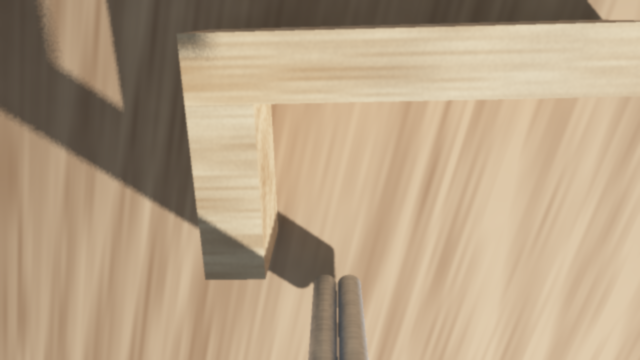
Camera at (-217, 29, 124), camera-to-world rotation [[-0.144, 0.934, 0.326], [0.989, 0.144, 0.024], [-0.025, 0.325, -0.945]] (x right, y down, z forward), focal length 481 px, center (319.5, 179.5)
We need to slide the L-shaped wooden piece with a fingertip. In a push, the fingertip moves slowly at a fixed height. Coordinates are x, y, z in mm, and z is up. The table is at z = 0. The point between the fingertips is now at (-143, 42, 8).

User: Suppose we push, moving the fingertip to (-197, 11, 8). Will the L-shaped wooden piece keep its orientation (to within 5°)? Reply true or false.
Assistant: false

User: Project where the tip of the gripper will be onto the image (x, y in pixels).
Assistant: (244, 89)

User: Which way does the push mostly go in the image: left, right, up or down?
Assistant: up

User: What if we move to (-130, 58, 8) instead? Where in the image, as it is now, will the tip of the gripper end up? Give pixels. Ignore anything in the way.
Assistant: (384, 345)

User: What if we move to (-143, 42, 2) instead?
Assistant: (337, 284)
